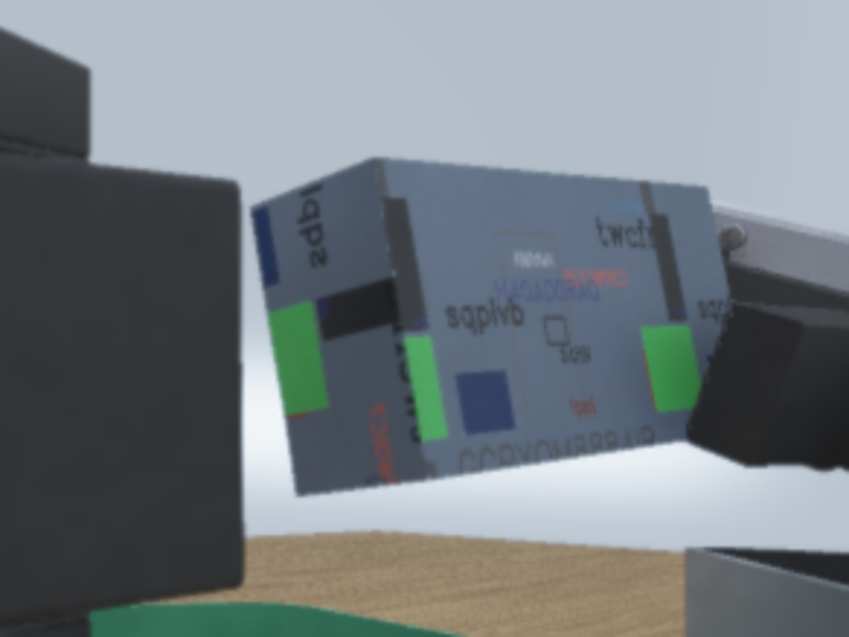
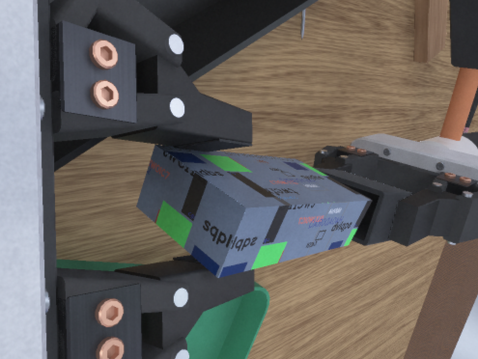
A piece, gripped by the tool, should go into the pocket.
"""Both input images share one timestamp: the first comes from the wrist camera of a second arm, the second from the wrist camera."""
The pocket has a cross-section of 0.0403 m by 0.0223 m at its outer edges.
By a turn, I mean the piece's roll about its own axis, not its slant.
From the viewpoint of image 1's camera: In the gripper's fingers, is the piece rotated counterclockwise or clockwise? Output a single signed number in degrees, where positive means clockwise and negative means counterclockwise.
-29
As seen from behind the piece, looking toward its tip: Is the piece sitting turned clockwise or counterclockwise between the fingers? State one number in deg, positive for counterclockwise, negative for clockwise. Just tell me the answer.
-29
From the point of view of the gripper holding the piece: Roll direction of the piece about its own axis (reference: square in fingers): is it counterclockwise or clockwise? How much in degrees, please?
clockwise, 29°
